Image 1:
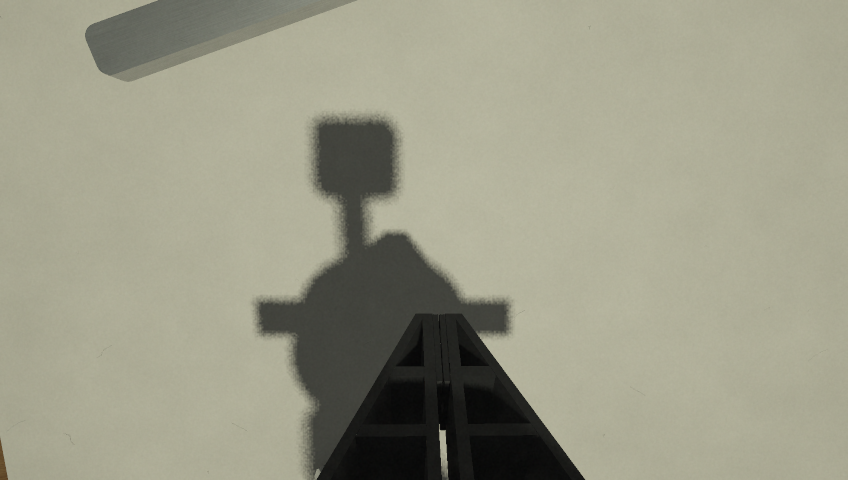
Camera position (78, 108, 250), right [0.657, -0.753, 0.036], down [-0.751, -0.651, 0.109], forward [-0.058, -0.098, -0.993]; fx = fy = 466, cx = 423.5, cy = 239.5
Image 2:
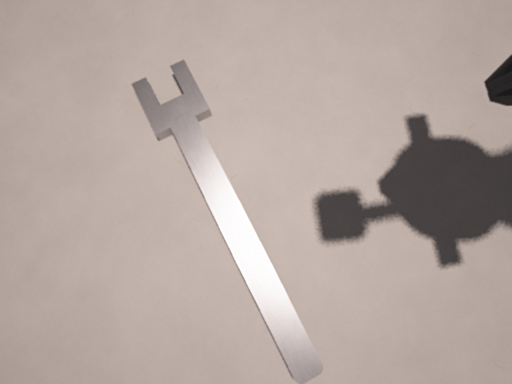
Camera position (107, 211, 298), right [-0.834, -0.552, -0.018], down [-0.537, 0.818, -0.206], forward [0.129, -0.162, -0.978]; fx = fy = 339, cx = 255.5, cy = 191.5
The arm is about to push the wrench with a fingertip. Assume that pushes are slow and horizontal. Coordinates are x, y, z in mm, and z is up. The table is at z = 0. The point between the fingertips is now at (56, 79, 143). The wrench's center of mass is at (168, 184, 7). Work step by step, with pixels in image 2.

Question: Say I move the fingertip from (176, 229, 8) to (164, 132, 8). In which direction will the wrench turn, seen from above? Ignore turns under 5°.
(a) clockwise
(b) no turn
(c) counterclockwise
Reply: Center of mass: (221, 197)
Path: (184, 235) to (257, 152)
Looking along the push, its line passes 2 mm left of the center of mass.
That leaves almost no lever to turn it.
Answer: b
